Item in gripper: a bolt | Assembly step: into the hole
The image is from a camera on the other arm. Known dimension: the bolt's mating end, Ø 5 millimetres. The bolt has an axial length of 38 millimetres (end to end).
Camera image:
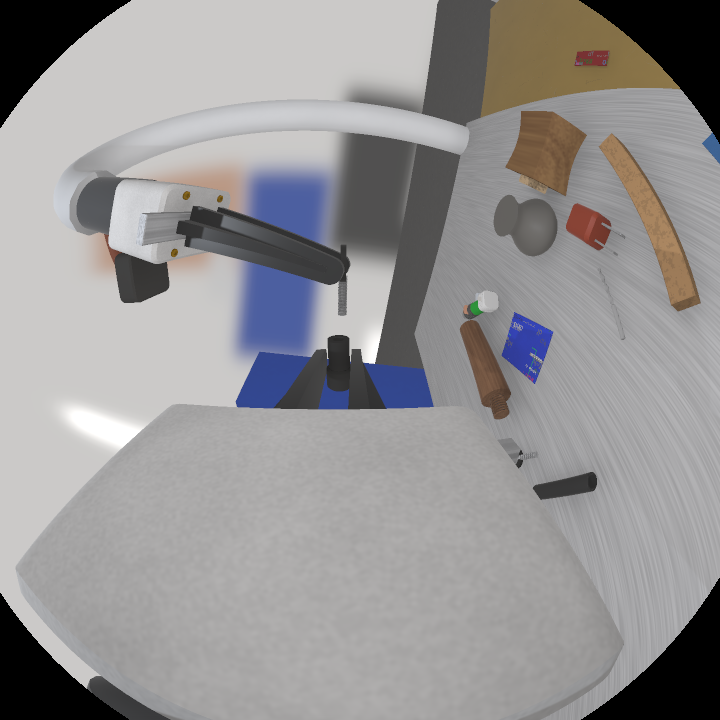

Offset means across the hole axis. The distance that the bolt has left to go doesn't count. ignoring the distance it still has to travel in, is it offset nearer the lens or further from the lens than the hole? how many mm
further from the lens, 10.4 mm

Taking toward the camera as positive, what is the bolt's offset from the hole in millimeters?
-10.4 mm

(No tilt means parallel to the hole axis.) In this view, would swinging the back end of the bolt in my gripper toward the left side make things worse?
No

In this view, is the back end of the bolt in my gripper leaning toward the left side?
No

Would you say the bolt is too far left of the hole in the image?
No

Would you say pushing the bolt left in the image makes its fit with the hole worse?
No
